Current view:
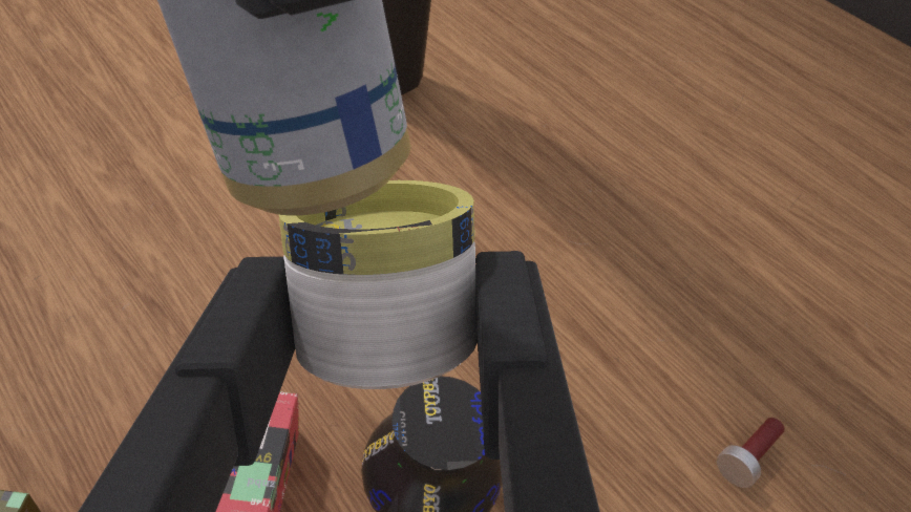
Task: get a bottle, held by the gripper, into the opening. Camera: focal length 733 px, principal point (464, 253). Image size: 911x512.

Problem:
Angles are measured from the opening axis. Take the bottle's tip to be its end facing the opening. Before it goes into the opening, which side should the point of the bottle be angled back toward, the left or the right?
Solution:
It should be angled back toward the left.
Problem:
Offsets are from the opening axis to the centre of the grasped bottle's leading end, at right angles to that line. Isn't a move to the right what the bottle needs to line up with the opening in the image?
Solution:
Yes
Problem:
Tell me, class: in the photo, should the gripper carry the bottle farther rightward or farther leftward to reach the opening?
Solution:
It should carry it farther rightward.
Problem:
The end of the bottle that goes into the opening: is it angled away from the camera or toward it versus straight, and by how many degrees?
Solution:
Away from the camera, 12°
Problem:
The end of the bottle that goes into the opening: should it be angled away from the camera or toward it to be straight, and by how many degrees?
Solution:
Toward the camera, 12°
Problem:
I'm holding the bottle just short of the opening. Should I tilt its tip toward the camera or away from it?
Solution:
Toward the camera.
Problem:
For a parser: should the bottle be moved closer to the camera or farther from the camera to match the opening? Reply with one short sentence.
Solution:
It should be moved farther from the camera.
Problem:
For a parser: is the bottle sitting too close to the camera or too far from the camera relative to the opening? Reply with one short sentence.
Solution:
It is too close to the camera.
